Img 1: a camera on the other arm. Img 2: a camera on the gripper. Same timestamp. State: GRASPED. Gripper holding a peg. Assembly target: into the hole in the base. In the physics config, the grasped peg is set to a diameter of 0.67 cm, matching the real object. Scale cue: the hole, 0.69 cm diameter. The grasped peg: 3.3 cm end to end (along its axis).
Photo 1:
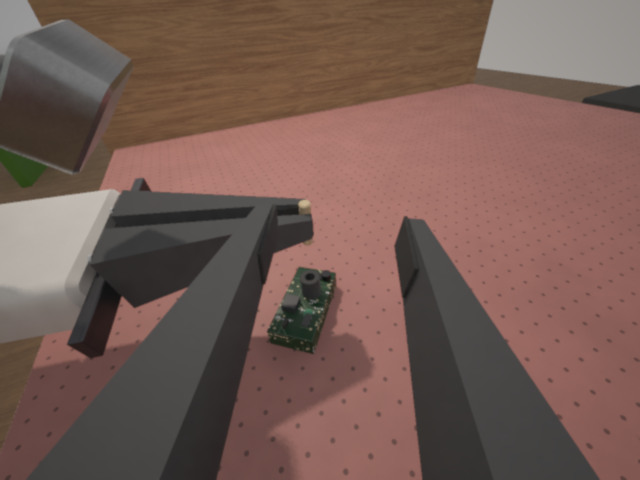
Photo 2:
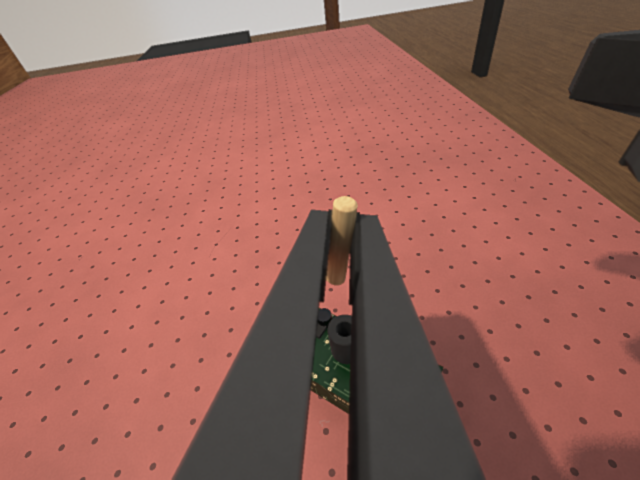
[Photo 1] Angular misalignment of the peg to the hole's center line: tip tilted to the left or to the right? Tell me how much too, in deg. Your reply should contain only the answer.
Left, 1°

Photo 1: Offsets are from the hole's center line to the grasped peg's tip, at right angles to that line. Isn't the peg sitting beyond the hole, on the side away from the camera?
Yes

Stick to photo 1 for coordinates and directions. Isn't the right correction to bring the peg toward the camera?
Yes

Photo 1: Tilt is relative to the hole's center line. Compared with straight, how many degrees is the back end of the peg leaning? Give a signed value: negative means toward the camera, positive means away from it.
-9°

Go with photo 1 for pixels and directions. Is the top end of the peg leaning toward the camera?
Yes

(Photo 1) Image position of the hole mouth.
(309, 276)

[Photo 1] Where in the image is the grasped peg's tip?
(307, 242)

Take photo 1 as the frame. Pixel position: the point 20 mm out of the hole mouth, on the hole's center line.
(307, 255)

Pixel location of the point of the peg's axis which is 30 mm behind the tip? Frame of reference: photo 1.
(304, 207)

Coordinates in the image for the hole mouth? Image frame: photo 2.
(344, 328)

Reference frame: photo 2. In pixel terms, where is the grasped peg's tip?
(335, 279)

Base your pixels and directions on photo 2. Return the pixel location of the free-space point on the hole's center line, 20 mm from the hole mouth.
(341, 299)

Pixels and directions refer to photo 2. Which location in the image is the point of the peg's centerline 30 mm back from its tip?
(344, 211)

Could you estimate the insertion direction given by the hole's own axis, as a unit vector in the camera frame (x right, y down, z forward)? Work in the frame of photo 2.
[0.11, 0.72, 0.69]

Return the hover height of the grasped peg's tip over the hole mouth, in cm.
3.0 cm

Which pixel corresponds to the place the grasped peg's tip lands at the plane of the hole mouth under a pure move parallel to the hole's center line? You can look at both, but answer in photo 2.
(341, 325)

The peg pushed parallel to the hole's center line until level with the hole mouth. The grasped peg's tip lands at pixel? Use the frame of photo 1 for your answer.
(311, 274)

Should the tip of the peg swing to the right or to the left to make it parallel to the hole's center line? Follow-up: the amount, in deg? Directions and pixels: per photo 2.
Right, 9°

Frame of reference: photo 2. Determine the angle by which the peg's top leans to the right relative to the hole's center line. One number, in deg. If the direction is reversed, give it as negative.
9

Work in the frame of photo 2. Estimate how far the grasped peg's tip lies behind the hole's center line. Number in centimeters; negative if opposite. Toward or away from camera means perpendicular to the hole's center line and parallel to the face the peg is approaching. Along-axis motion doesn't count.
0.2

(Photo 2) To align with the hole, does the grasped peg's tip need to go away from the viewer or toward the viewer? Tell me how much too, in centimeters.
Toward, 0.2 cm
